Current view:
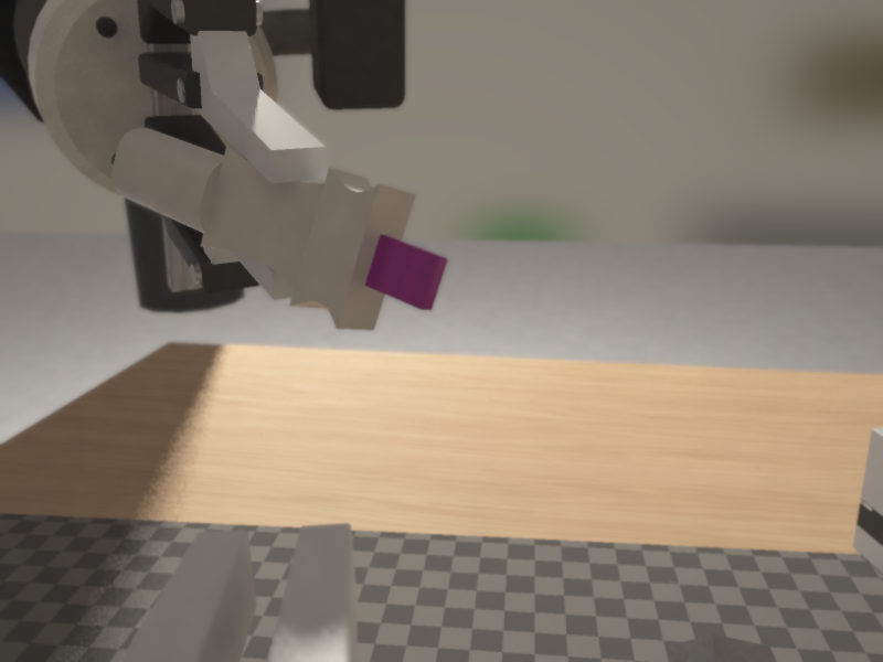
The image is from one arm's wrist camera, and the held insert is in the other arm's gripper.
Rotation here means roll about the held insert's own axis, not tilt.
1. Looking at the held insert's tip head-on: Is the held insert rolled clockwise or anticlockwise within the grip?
Clockwise
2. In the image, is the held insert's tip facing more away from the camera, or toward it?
Toward
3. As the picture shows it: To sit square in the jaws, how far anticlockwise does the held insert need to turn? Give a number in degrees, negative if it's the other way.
22
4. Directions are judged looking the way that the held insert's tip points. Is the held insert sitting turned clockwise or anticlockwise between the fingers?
Anticlockwise
